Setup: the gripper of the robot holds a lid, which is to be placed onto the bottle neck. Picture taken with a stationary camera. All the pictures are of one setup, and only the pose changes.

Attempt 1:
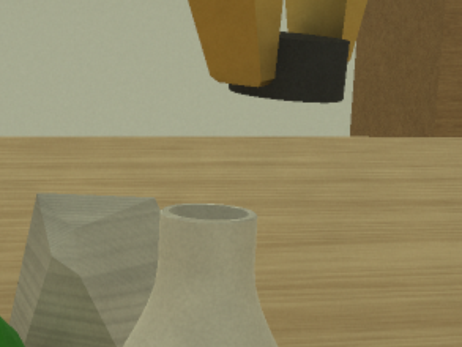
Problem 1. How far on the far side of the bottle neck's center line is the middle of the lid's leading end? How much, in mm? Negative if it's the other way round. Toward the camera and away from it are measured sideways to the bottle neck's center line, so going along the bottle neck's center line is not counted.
3.3
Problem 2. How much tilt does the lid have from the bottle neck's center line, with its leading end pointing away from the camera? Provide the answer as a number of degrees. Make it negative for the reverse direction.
-0.1
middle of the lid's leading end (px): [285, 94]
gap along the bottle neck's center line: 23.4 mm

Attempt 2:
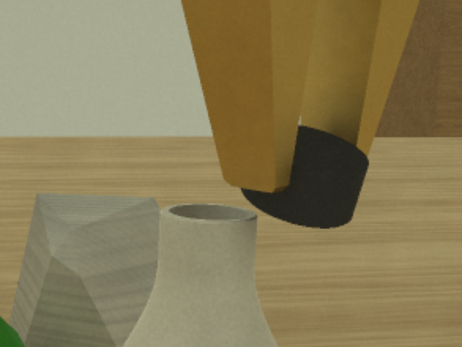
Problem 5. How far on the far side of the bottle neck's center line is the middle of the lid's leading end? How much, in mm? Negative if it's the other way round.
-2.1
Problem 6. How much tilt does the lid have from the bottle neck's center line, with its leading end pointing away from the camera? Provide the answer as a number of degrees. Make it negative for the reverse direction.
13.2
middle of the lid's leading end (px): [296, 201]
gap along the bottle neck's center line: 3.4 mm

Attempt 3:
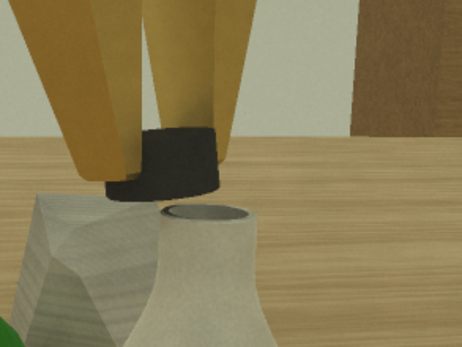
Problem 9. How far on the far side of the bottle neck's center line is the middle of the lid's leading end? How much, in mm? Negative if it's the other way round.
1.0
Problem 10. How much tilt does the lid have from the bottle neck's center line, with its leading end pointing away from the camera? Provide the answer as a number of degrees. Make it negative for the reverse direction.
-1.7
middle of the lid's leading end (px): [163, 192]
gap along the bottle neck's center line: 3.3 mm
